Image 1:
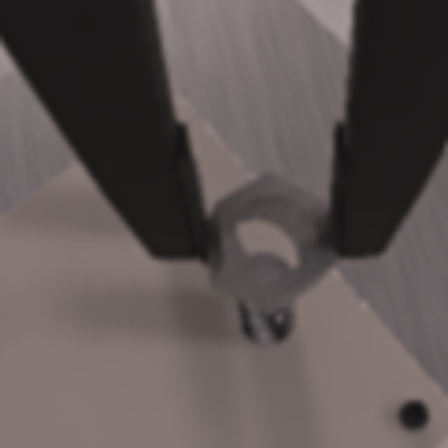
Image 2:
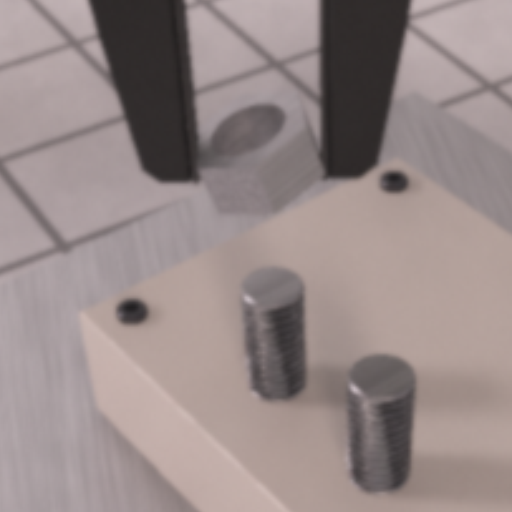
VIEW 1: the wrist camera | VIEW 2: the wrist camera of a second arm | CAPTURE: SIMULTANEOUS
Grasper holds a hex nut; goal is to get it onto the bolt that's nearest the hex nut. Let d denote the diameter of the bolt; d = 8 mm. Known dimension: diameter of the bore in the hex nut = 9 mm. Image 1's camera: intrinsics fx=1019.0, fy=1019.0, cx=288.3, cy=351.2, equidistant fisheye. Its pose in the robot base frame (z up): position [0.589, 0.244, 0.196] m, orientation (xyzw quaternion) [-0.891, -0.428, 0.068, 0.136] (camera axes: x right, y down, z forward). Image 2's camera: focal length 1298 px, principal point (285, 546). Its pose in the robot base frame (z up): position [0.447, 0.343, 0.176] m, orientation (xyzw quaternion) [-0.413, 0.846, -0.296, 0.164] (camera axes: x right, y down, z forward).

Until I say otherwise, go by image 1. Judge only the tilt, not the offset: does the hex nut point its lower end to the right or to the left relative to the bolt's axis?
left
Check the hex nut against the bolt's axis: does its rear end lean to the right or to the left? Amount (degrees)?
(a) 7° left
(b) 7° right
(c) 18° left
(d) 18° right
d
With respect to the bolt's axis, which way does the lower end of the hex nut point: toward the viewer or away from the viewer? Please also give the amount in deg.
0°
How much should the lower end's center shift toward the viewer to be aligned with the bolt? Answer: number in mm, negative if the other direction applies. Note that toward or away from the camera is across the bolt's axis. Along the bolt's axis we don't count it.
-3
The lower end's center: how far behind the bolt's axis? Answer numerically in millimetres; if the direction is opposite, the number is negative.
-3
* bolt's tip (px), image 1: (264, 278)
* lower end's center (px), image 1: (260, 256)
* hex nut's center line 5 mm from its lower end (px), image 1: (272, 238)
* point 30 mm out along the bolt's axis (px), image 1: (256, 169)
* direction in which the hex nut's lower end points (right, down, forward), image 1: [-0.30, 0.31, 0.90]
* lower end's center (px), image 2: (268, 177)
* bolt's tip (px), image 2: (272, 285)
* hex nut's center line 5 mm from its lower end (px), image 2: (253, 142)
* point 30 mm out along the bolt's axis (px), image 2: (260, 57)
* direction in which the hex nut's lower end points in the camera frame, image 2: [0.34, 0.58, 0.74]
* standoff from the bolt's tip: 14 mm
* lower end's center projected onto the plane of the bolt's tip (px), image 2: (273, 271)
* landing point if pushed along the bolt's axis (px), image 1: (263, 297)
